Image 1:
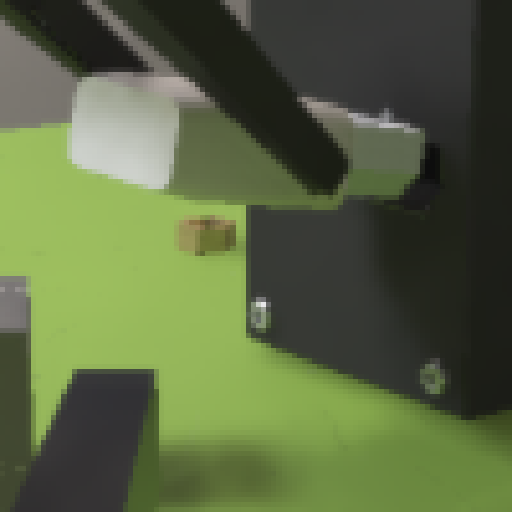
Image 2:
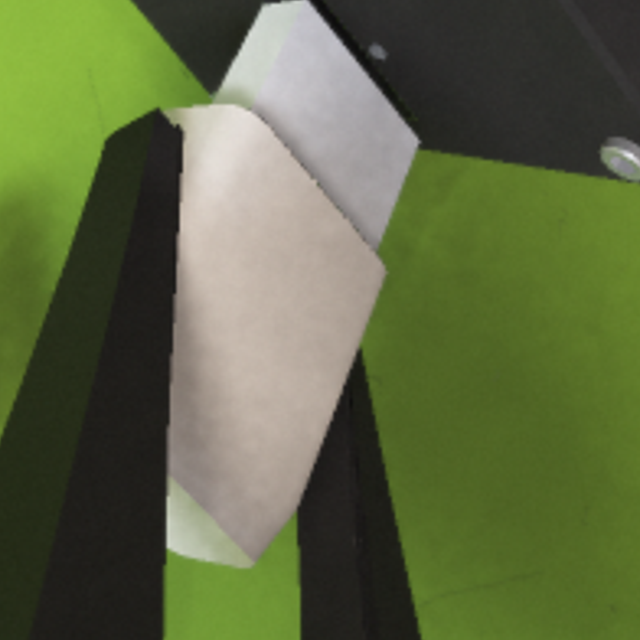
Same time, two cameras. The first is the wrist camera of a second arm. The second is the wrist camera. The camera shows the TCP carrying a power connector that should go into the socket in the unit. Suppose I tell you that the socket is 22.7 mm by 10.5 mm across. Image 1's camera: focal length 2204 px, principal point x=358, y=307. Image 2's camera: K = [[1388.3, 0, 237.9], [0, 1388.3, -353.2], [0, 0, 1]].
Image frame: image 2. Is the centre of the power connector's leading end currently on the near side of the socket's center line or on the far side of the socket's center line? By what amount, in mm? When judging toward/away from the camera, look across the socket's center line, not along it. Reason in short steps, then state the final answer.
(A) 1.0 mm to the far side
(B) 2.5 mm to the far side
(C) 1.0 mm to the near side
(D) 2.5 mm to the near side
Image 2: tip at x=329, y=73, socket at x=329, y=46
Image 1: tip at x=368, y=152, socket at x=387, y=169
Let g be the gap along the axis, d the offset away from image 2's camera, and s the offset to the right in image 2
s ≈ 1.6 mm
In image 2 it looks 2.4 mm out along the axis: 0.91 g + 0.41 d = 2.4
In image 1 it looks -2.9 mm across the axis (down is positive): 0.95 d - 0.32 s = -2.9
Solving: g = 3.8 mm, d = -2.5 mm
So: D

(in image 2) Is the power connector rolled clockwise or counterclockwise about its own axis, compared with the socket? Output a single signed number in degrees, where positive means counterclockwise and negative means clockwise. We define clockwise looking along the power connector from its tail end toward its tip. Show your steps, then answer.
Across its tip, its midline runs from x=271, y=2 to x=383, y=141
Matched to the socket, that would run from x=271, y=2 to x=384, y=141
So it's rolled about 0°
So: 0

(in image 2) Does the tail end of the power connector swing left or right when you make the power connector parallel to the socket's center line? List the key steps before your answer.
Tip at x=329, y=73
30 mm back along its center line: x=211, y=326
If it were straight, that would be at x=170, y=317
The difference has a component of 39.4 px right
At about 10.83 px/mm, that's 39.4 / 10.83 = 3.6 mm
Its tail end leans asin(3.6 / 30) = 7° that way, so its tip points left
So: Left

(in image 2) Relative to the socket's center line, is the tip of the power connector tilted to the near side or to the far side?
Far side

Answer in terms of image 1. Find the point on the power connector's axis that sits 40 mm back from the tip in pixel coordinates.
x=151, y=134

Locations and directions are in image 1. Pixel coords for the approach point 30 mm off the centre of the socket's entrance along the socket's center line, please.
x=226, y=198

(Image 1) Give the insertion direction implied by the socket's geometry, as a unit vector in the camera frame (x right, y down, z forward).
[0.76, -0.17, 0.63]

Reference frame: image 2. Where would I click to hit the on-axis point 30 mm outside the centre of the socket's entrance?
x=175, y=278

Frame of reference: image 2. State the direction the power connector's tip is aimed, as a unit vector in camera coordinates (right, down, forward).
[0.41, -0.58, 0.71]

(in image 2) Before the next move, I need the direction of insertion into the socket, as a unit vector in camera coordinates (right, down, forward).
[0.55, -0.61, 0.57]

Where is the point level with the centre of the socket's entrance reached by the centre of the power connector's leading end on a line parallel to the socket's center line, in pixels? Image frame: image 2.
x=346, y=46

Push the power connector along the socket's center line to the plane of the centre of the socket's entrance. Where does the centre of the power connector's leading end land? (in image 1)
x=387, y=149
